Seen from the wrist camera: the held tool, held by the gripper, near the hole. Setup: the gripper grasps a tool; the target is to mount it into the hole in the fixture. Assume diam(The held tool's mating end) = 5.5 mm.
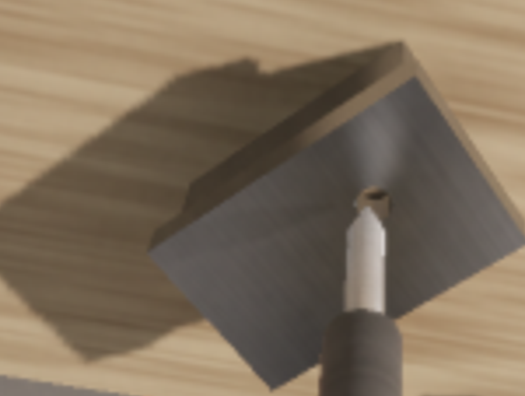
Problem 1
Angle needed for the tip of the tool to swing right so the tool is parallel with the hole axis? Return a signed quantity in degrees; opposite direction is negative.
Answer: 0.1
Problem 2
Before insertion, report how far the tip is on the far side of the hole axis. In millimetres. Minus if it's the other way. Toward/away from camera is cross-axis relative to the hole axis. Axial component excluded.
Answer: -1
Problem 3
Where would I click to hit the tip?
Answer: [367, 208]
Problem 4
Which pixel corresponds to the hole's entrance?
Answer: [374, 204]
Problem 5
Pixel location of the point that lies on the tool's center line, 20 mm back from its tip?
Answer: [364, 274]
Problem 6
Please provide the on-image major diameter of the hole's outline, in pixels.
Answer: 37
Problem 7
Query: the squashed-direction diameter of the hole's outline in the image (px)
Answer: 34
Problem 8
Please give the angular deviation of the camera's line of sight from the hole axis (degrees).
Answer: 27.0
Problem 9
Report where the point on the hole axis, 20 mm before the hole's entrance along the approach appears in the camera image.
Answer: [372, 267]
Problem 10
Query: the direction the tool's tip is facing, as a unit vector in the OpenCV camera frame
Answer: [0.00, -0.65, 0.76]
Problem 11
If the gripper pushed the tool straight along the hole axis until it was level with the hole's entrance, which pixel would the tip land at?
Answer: [367, 198]
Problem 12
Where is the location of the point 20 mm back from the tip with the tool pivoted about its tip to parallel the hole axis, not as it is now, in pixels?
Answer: [364, 272]
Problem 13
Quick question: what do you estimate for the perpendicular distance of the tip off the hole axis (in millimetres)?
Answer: 2
